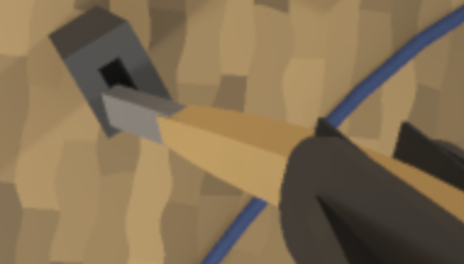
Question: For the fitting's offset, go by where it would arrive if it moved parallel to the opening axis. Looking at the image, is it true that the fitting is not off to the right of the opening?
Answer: Yes

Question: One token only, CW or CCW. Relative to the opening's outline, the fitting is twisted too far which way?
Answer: CW

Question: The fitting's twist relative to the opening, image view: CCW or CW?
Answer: CW

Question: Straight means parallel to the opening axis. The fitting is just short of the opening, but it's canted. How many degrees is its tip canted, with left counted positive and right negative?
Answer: +29°

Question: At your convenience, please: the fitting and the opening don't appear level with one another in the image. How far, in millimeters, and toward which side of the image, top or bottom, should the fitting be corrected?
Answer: Toward the top, 3.7 mm

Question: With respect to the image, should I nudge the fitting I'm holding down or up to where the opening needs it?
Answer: up

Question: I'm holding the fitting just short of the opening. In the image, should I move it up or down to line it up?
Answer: up

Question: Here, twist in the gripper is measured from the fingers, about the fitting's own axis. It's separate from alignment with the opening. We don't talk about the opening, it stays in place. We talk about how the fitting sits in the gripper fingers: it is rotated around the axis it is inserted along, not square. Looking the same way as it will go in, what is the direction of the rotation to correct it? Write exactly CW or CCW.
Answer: CW

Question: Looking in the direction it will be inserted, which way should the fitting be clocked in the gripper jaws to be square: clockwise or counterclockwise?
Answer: Clockwise
